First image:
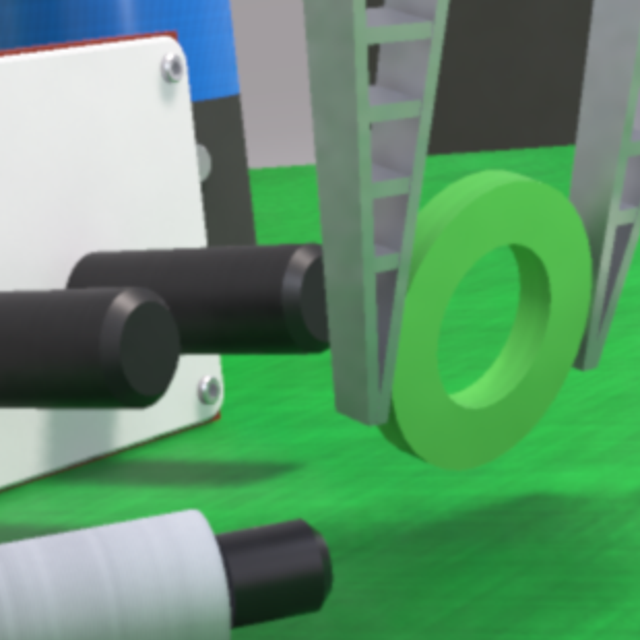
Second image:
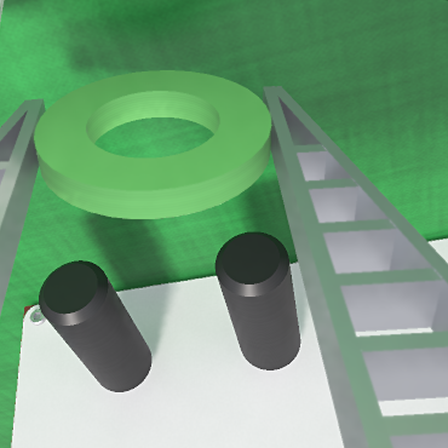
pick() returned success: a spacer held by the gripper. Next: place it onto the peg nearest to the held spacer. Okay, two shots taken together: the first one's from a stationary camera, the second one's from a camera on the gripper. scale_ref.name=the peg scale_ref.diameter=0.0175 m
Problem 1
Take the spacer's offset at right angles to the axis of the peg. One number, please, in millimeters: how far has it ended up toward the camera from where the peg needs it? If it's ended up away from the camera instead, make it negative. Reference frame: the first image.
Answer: -11 mm
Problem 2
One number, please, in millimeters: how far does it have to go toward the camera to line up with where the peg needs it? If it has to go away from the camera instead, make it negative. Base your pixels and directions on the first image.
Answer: +11 mm
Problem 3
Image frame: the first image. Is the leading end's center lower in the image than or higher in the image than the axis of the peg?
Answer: higher
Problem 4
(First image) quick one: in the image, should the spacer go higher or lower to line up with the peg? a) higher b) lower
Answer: b
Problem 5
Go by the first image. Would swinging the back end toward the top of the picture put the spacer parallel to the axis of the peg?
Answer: yes
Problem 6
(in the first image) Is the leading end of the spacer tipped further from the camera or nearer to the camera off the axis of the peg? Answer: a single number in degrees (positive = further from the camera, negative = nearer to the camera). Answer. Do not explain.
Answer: 7
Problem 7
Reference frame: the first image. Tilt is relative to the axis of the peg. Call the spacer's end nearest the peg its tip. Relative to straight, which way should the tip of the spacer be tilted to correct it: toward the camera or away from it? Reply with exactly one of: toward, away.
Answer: toward
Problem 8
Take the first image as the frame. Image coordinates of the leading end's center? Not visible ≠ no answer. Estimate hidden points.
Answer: (464, 314)
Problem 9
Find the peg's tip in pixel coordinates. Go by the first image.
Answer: (150, 348)
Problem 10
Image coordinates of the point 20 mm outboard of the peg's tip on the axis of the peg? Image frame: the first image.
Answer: (263, 347)
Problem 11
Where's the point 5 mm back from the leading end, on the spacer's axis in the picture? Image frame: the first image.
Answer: (491, 325)
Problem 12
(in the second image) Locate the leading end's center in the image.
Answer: (155, 149)
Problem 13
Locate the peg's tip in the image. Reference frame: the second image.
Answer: (250, 258)
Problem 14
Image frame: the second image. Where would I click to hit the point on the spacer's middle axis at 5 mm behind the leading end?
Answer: (153, 124)
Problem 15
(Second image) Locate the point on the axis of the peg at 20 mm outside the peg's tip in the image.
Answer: (239, 209)
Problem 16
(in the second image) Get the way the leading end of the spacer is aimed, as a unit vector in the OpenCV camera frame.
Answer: [0.04, 0.82, 0.57]
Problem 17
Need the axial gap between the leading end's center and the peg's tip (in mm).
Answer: 46 mm
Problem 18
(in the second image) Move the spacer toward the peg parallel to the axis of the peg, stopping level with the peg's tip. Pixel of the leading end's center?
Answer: (201, 274)
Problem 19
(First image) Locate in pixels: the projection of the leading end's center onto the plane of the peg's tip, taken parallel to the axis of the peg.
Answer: (200, 319)
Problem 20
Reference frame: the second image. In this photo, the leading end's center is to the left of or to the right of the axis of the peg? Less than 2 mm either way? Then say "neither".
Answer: left
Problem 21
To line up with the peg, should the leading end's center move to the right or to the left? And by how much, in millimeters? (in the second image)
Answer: right, 12 mm
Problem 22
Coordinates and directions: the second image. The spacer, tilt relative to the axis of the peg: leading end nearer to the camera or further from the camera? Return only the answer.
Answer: nearer
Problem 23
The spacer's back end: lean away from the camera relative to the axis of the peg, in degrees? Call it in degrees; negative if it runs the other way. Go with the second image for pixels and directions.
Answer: 15
